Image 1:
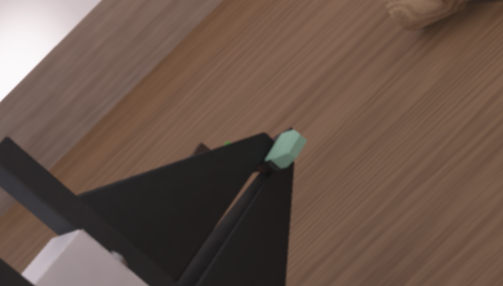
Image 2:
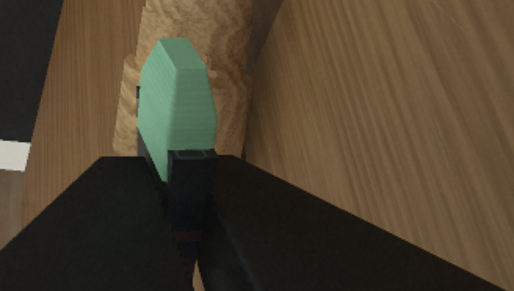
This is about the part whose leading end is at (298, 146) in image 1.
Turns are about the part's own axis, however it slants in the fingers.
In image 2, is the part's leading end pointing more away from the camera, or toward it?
Toward
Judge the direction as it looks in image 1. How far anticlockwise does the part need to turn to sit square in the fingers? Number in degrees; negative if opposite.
-5.1
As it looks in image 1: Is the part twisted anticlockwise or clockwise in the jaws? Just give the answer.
Anticlockwise
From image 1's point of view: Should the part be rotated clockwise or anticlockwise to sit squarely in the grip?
Clockwise
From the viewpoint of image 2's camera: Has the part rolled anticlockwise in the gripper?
Yes
